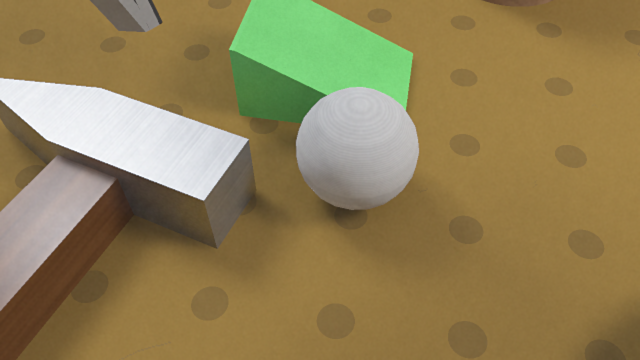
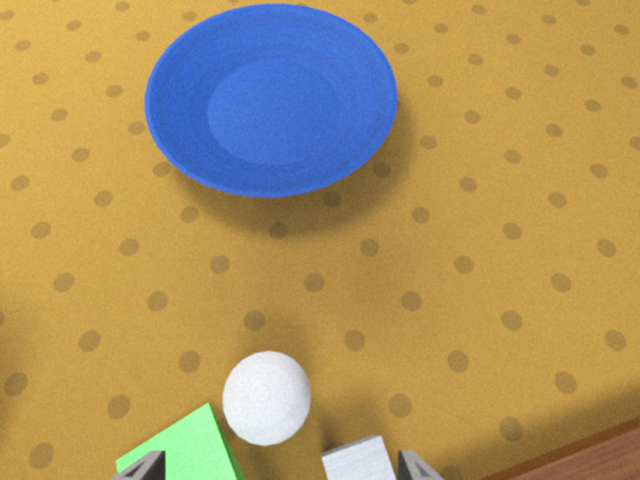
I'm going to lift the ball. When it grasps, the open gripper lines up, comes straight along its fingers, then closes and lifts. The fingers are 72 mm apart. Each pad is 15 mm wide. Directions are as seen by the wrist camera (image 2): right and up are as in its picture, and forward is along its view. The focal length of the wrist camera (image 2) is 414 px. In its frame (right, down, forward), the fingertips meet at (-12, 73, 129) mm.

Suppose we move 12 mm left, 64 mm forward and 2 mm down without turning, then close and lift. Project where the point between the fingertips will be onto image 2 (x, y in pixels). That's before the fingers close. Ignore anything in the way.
(268, 401)

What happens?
It's held firmly, and lifts cleanly.

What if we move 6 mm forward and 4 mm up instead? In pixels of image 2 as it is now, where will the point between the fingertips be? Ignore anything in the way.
(283, 451)
